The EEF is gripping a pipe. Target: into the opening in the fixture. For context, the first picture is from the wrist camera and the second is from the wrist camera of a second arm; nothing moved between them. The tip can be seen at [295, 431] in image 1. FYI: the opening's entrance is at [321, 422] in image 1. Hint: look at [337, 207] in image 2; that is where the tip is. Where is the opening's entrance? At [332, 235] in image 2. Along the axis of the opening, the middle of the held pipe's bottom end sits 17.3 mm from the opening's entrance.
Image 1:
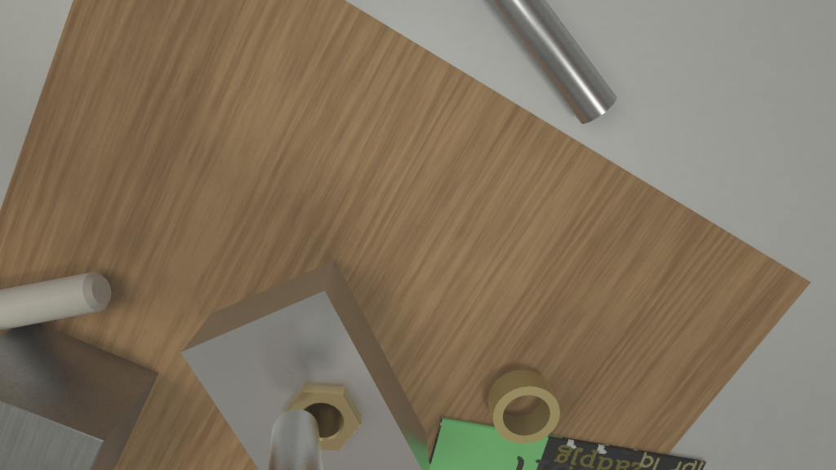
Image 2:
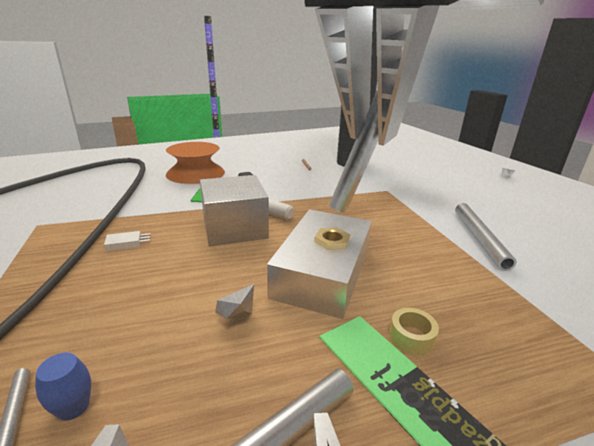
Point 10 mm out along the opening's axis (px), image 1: [317, 441]
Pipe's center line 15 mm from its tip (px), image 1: [295, 455]
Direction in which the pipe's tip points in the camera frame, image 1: [-0.23, -0.07, 0.97]
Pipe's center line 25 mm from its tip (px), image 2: [351, 176]
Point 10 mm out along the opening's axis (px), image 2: [333, 223]
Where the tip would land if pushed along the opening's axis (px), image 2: [336, 228]
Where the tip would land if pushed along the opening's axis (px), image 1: [305, 397]
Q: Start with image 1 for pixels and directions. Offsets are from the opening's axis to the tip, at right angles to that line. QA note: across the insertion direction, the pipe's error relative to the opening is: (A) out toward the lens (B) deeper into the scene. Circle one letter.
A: A
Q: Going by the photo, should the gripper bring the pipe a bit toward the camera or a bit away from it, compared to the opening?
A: A bit away from the camera, 8 mm.
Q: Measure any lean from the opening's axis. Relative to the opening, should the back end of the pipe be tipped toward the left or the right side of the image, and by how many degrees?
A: Toward the left side, 8 degrees
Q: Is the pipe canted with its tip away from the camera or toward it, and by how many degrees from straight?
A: Tip away from the camera, 16°
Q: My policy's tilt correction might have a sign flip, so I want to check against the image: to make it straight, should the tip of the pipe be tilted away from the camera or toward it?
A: The tip should be tilted toward the camera.
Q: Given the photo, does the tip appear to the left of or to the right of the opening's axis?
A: Left
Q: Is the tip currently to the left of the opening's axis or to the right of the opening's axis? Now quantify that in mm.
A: 7 mm left
